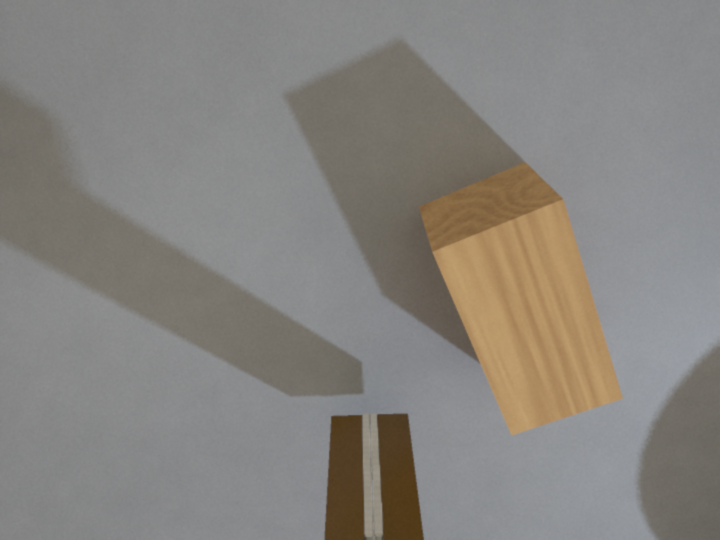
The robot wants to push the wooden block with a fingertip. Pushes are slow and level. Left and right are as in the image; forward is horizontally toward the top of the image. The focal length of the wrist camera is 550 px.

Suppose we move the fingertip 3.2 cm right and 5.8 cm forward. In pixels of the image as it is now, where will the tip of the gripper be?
(501, 246)

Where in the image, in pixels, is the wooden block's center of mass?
(518, 300)

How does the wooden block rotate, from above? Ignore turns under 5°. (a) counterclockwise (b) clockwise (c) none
b

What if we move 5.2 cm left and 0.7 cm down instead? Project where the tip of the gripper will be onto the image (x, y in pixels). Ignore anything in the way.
(197, 413)

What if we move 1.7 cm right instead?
(427, 428)

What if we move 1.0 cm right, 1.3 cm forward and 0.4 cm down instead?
(405, 383)
